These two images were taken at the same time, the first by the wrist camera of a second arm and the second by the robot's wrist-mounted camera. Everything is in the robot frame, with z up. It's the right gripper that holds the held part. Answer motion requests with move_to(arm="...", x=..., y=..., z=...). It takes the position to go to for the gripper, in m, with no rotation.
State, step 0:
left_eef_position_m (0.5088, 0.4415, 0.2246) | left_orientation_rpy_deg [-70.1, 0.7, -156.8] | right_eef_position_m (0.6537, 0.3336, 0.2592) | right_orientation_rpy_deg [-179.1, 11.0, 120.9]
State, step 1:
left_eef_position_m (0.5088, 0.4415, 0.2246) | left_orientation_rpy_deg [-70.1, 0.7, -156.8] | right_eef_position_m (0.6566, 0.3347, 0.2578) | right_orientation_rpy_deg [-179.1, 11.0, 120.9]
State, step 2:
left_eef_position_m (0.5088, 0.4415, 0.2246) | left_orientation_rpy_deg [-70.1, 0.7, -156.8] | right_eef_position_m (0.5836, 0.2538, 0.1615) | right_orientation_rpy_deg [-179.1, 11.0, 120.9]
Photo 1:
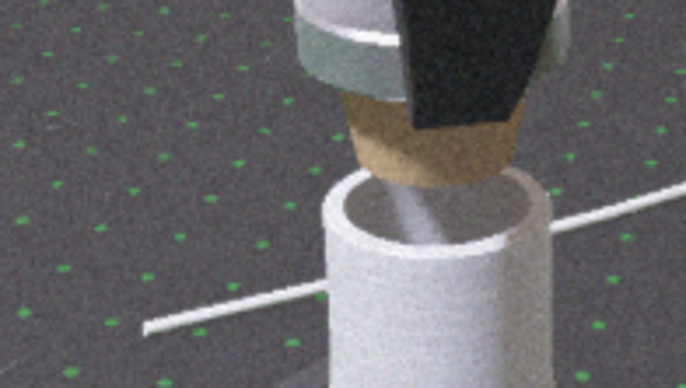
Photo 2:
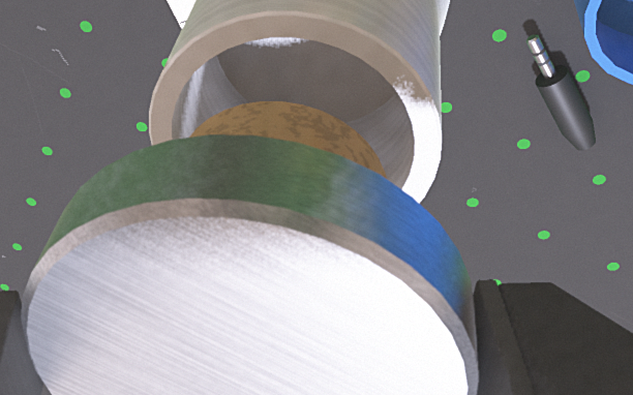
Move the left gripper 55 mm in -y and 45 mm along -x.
move_to(arm="left", x=0.4638, y=0.3865, z=0.2246)

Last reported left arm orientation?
[-70.1, 0.7, -156.8]

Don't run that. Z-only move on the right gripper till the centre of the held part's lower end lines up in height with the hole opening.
move_to(arm="right", x=0.5836, y=0.2538, z=0.1525)
